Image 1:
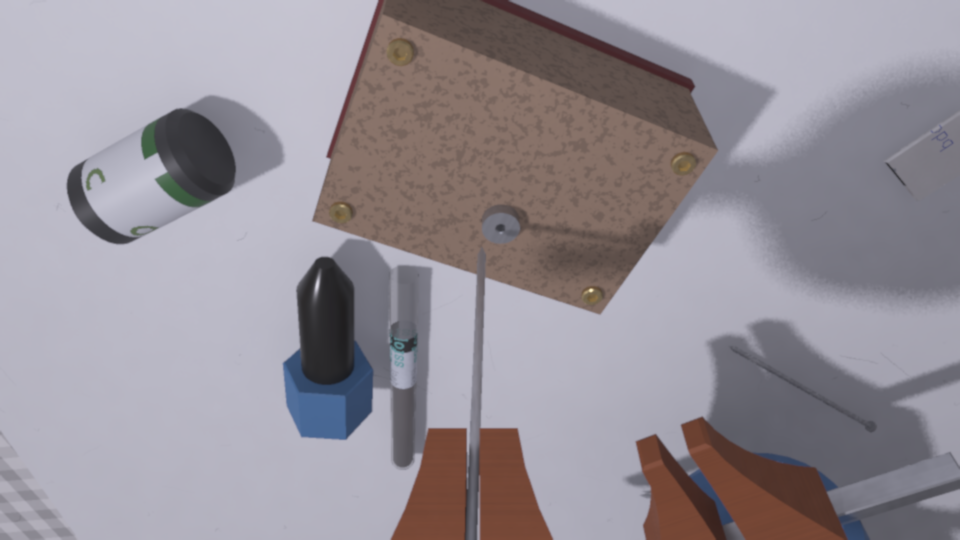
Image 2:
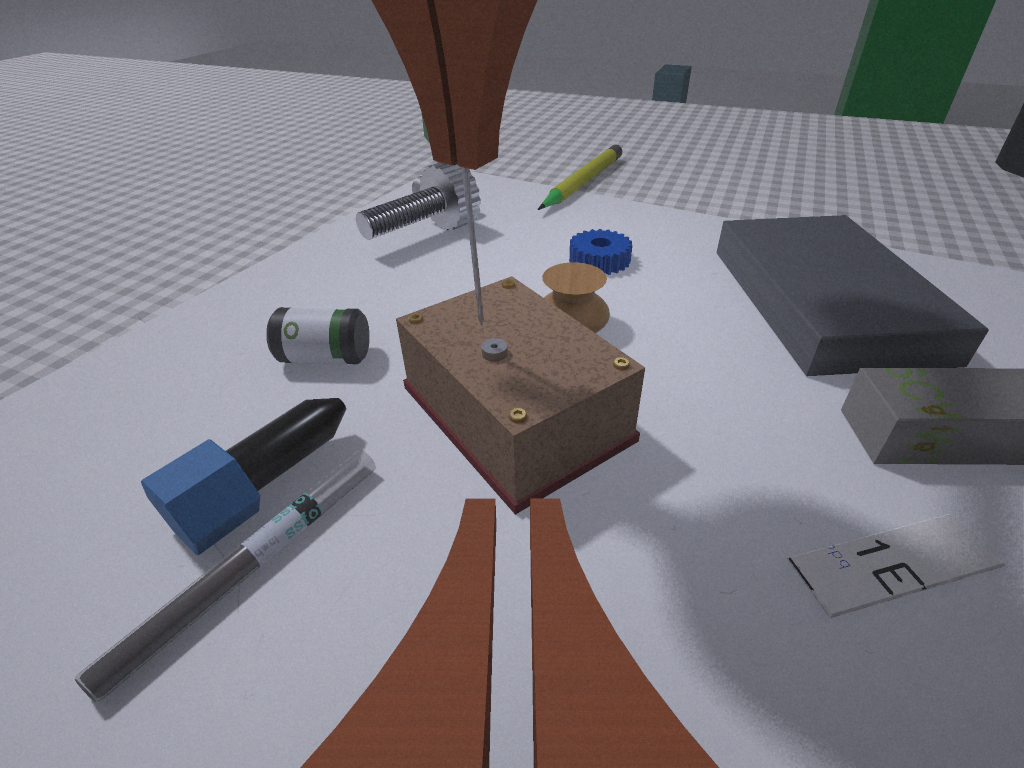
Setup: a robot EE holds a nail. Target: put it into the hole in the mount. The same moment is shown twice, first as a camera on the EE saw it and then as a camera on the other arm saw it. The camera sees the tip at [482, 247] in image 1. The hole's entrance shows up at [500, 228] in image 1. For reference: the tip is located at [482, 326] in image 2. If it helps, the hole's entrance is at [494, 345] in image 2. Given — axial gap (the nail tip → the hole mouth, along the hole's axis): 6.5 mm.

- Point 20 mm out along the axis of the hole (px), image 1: [502, 286]
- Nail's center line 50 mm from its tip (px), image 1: [475, 431]
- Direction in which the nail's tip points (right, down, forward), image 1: [0.03, -0.65, 0.76]
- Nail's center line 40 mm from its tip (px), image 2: [469, 209]
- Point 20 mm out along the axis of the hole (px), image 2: [491, 293]
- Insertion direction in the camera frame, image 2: [0.02, 0.78, 0.63]
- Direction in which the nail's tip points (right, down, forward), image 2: [0.05, 0.77, 0.63]
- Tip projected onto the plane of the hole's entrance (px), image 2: [483, 342]
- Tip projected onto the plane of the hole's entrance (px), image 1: [482, 229]

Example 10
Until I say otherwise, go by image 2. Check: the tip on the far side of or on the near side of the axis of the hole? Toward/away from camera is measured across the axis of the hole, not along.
Far side

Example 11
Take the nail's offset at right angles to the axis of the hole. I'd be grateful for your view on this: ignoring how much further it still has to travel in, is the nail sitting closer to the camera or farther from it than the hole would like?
farther

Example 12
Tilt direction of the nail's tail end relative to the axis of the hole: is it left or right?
Left

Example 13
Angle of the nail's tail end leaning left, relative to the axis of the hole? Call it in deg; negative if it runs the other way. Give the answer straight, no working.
1.7

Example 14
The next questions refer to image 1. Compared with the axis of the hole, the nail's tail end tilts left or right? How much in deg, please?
Left, 1.5 degrees
